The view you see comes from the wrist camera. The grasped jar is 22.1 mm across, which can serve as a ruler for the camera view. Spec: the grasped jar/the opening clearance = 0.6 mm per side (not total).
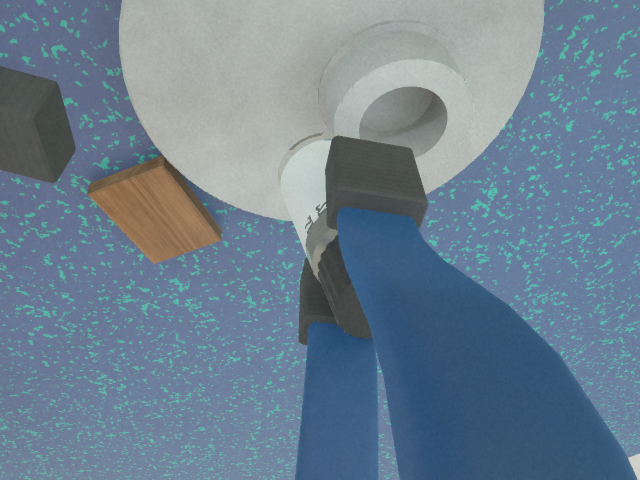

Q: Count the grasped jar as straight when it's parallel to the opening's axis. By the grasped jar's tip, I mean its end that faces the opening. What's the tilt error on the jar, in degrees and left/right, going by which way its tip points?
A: 11° left
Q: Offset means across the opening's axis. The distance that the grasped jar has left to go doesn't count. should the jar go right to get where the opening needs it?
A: yes
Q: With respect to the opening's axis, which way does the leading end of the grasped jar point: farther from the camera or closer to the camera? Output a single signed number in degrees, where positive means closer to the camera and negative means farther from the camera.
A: -3
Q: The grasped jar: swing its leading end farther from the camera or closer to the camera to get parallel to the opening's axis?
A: closer
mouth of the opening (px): [403, 126]
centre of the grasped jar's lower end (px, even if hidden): [318, 167]
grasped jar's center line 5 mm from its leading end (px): [323, 178]
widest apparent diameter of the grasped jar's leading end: 71 px
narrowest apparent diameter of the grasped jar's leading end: 58 px
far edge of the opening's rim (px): [409, 159]
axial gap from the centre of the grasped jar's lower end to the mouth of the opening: 8.2 mm
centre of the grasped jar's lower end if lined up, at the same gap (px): [410, 145]
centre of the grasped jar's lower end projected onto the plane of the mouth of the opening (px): [315, 148]
